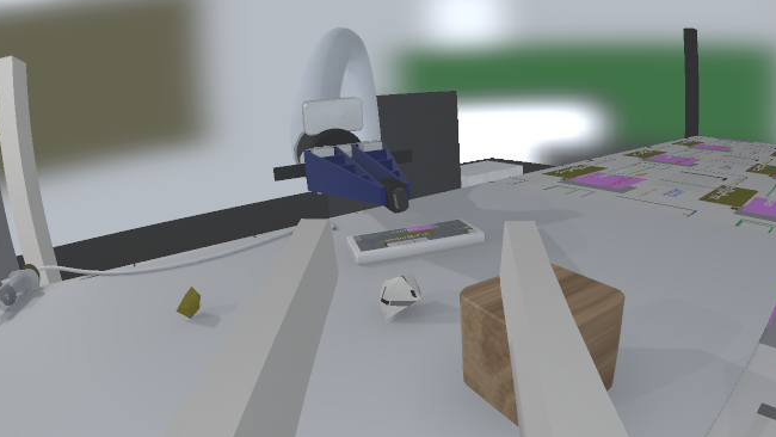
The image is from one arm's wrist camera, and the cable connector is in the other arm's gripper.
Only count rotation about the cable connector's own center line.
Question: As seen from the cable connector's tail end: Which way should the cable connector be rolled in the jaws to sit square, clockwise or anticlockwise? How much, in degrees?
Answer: anticlockwise, 7 degrees
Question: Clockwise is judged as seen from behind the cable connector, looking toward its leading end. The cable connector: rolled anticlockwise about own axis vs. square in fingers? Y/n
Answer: no
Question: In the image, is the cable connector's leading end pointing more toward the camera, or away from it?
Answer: toward
